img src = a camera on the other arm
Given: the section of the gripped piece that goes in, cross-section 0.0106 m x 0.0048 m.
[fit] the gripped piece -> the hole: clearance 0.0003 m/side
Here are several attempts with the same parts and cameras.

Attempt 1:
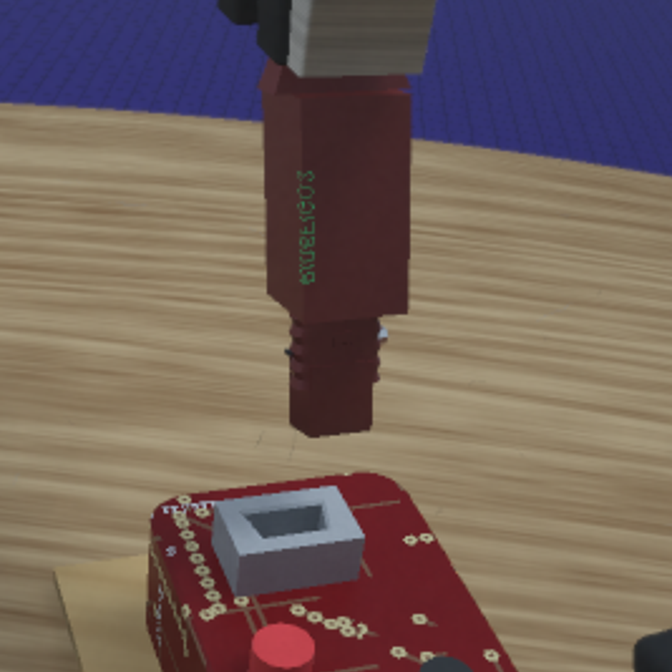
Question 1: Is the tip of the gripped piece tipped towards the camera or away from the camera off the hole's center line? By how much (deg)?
12 deg towards

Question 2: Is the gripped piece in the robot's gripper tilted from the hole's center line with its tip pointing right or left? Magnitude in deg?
6 deg right
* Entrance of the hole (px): (289, 519)

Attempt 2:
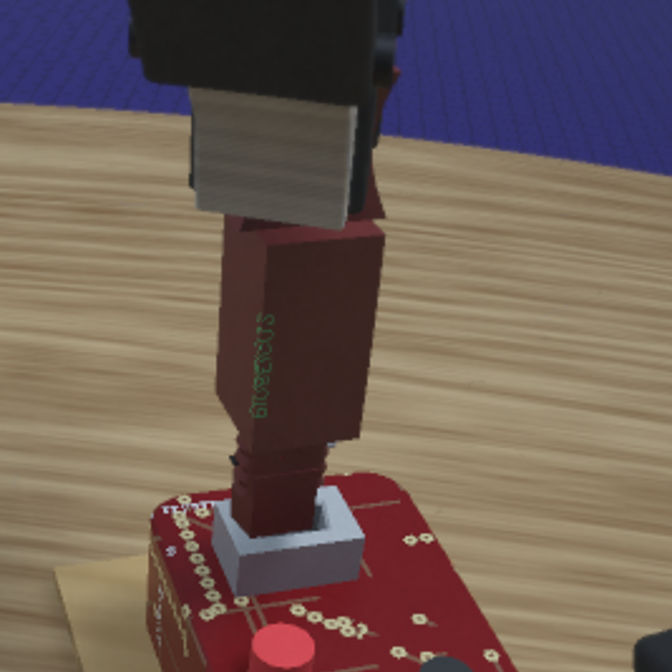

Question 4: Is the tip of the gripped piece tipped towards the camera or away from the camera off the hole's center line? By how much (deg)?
0 deg

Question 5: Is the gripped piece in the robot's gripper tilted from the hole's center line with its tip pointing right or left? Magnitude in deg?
0 deg
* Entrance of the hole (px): (289, 519)

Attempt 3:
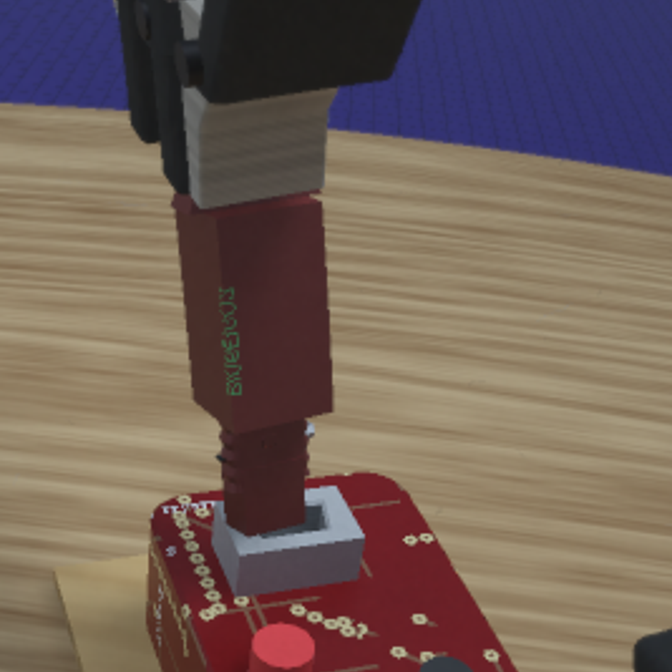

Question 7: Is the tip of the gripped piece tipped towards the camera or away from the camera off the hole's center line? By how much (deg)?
12 deg towards

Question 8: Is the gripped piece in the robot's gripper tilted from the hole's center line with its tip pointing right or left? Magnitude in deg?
9 deg right
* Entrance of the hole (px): (289, 519)

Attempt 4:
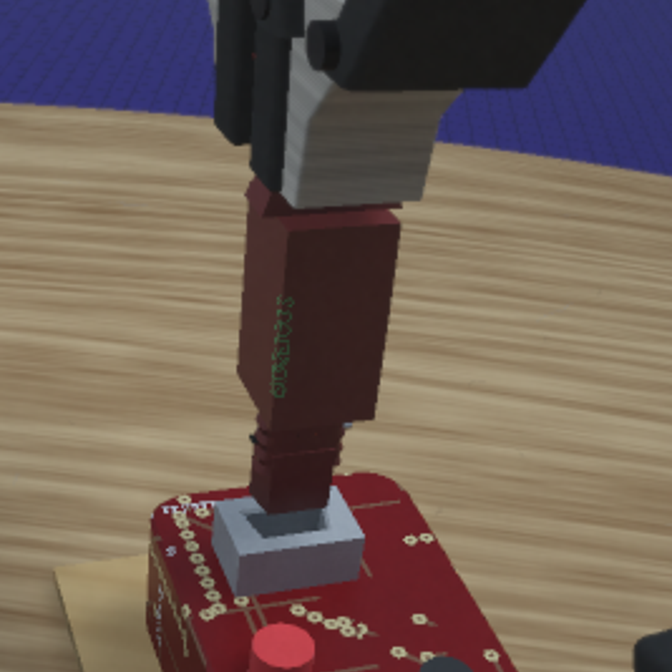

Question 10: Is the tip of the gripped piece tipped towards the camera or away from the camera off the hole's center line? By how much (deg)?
0 deg

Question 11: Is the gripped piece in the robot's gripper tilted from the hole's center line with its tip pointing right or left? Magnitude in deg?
0 deg
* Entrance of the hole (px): (289, 519)

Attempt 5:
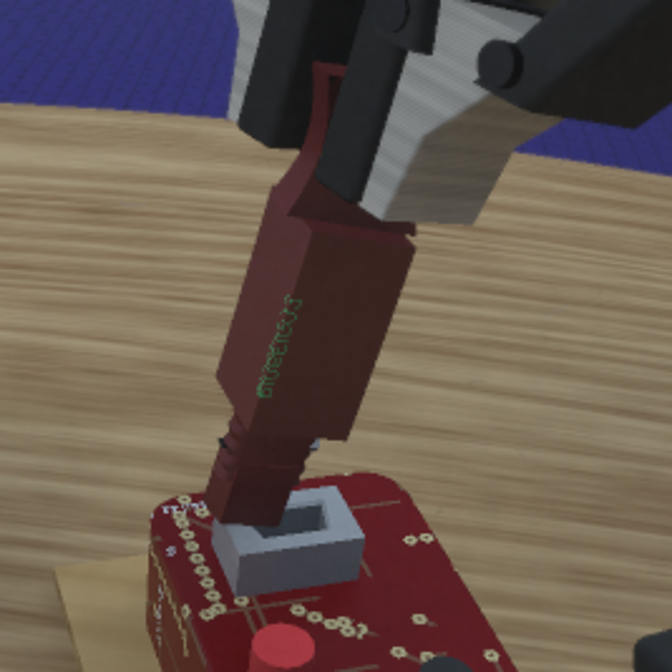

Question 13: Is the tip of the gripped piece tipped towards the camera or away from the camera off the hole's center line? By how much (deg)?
7 deg towards

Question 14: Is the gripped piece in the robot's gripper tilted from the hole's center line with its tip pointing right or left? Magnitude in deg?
12 deg left
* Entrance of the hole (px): (289, 519)

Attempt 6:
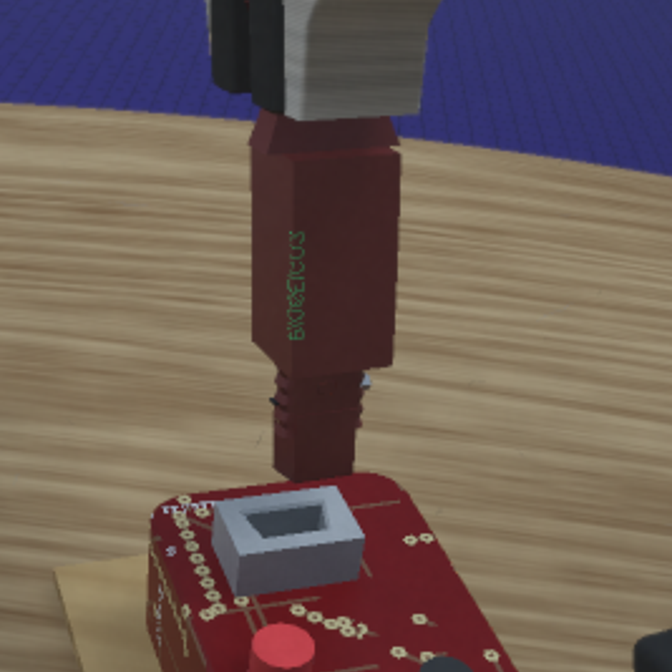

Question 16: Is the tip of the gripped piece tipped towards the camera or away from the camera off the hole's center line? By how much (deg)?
9 deg towards

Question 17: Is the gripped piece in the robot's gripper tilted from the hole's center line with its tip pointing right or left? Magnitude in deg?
4 deg right
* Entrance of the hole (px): (289, 519)
